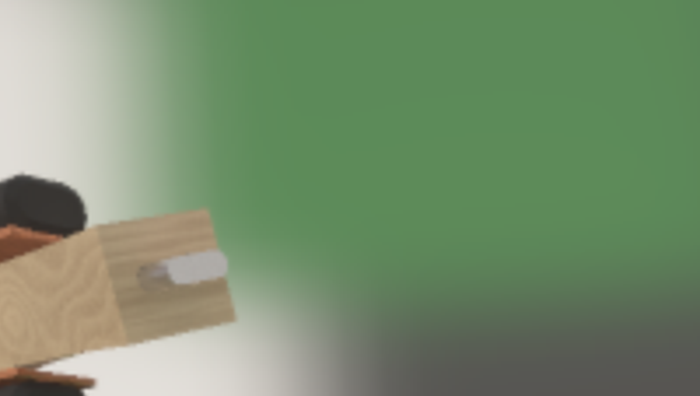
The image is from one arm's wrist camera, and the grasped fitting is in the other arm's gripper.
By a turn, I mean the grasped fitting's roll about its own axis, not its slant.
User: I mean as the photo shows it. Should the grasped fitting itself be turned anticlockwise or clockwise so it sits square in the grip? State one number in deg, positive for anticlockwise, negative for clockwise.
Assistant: -17.7
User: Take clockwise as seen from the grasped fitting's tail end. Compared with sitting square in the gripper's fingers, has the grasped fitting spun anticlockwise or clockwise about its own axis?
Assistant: Clockwise
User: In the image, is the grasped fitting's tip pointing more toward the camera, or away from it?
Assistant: Toward
